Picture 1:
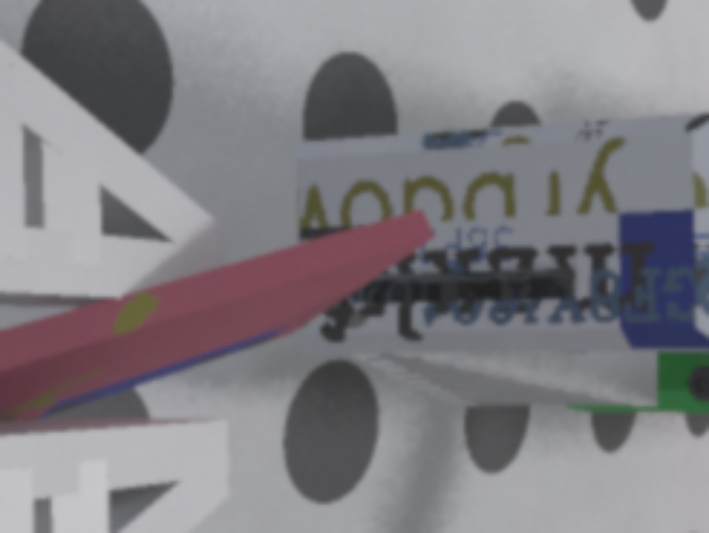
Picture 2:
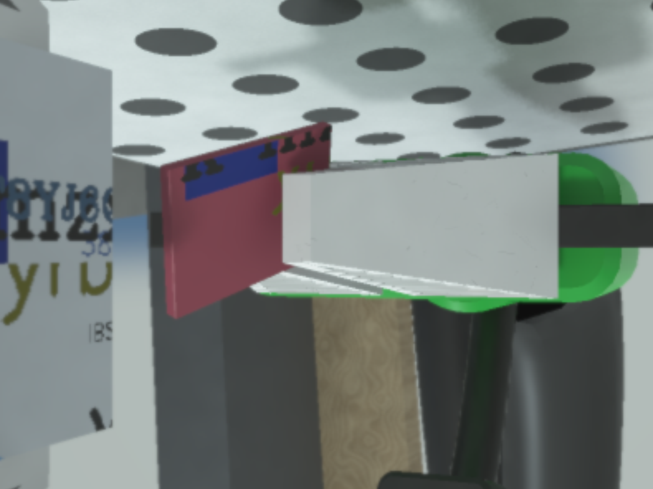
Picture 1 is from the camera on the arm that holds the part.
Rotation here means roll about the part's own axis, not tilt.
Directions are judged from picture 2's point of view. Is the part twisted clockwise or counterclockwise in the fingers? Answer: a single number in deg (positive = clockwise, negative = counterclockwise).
16
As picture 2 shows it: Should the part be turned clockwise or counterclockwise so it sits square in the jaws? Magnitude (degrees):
Counterclockwise, 16°
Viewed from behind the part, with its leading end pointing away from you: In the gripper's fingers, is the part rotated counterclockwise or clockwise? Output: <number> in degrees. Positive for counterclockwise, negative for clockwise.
16
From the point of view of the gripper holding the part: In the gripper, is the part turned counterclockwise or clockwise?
Counterclockwise
